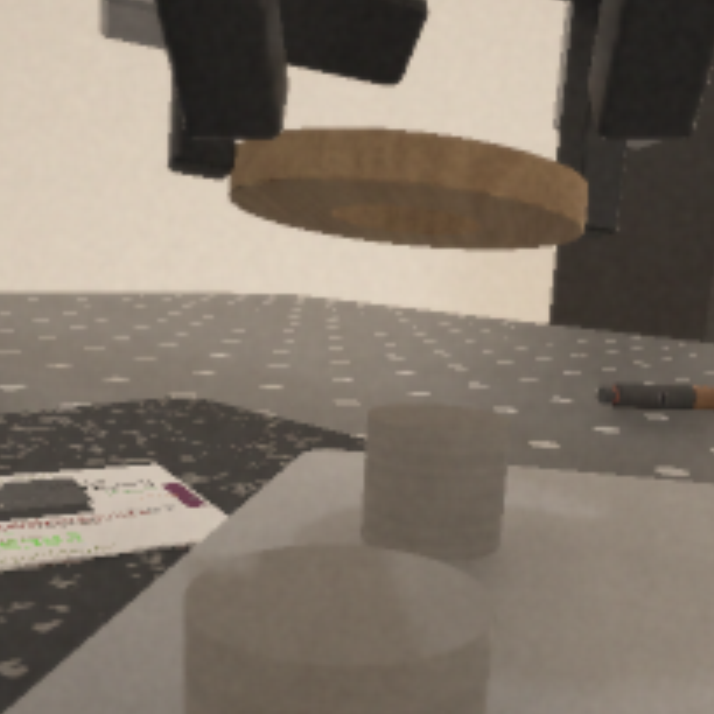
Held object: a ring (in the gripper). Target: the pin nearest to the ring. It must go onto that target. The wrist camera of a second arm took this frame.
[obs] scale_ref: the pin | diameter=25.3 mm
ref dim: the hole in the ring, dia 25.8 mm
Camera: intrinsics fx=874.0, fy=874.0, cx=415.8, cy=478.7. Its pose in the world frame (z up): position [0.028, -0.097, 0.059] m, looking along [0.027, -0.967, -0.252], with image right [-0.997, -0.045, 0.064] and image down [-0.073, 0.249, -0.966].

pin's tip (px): (439, 416)
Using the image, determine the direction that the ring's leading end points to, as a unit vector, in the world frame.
[0.02, 0.13, -0.99]
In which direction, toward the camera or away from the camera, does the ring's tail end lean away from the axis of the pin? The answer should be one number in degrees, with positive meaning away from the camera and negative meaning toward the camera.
8
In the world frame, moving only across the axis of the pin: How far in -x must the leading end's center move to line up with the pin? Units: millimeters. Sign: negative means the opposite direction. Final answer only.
8
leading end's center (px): (407, 220)
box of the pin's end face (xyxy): [367, 403, 510, 431]
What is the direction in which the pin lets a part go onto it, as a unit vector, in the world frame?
[0.00, 0.00, -1.00]
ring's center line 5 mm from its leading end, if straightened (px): (408, 190)
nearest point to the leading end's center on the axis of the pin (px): (453, 222)
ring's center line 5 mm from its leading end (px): (409, 190)
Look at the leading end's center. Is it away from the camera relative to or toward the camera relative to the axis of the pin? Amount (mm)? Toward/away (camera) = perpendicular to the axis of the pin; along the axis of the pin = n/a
Can't tell exactly from this view: somewhere between 4 mm toward and 11 mm away. A closer look or another angle would help.
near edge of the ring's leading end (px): (404, 183)
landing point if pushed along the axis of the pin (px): (395, 409)
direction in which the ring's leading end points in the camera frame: [-0.09, 0.99, 0.12]
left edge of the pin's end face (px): (367, 411)
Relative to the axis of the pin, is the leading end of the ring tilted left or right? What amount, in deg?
left, 1°
